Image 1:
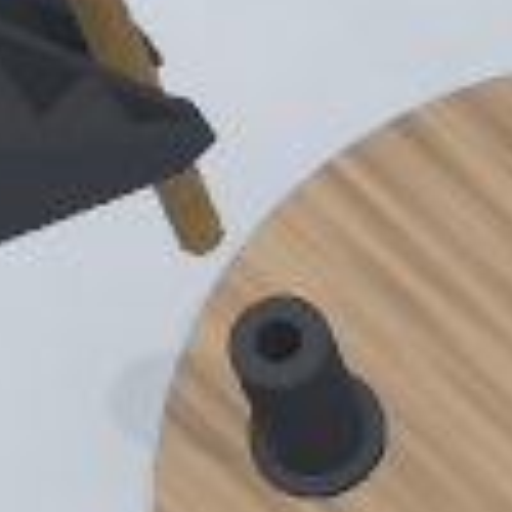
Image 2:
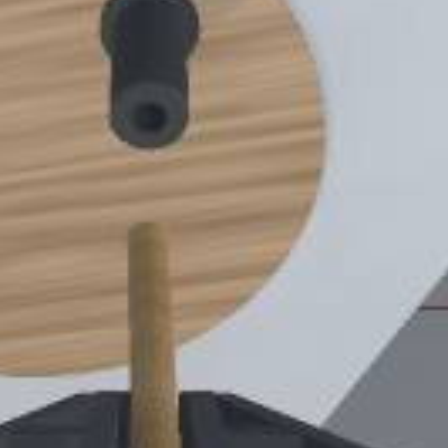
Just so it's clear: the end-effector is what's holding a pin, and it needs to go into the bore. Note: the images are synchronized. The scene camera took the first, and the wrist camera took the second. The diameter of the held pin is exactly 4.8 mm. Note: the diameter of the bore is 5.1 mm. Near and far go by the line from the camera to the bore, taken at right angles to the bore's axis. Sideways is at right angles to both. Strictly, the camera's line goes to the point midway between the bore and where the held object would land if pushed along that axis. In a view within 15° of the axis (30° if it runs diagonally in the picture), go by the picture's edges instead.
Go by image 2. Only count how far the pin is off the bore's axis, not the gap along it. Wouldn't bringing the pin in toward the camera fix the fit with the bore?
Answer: No
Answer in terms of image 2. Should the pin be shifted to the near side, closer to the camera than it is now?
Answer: No
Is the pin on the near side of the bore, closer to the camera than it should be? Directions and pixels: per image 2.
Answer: Yes
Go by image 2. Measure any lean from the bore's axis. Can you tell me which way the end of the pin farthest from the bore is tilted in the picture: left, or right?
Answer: Right
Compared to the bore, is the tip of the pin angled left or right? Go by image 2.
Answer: Left.
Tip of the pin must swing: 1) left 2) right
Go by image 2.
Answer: 2
